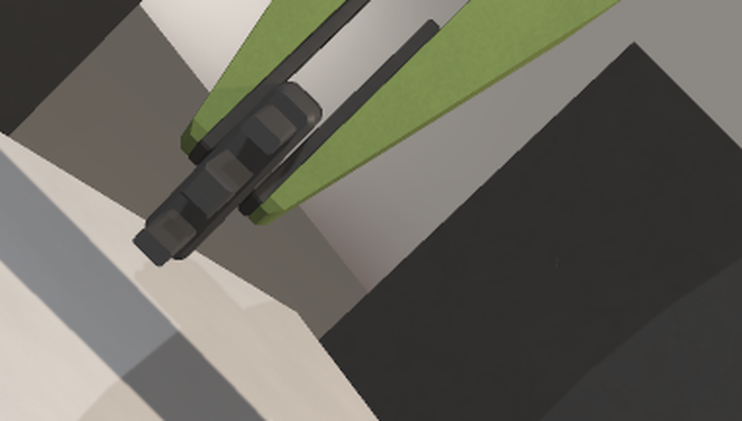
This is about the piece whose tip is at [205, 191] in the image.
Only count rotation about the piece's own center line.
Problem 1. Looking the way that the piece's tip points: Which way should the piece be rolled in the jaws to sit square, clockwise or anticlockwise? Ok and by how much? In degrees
2 deg anticlockwise
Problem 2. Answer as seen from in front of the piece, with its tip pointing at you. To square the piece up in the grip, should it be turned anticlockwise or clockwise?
clockwise
